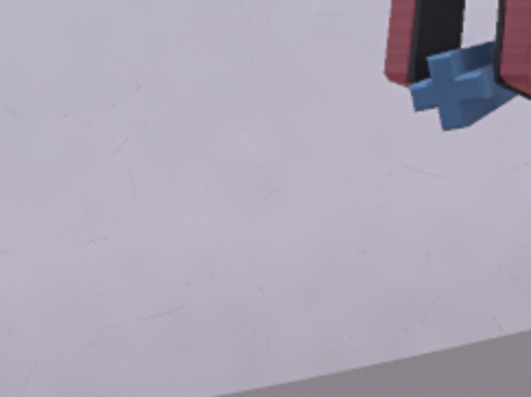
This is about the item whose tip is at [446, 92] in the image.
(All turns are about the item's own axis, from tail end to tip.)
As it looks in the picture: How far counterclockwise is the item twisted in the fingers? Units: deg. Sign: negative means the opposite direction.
10
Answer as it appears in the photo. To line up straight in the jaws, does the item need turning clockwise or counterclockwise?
clockwise
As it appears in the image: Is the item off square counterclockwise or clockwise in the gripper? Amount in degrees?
counterclockwise, 10°
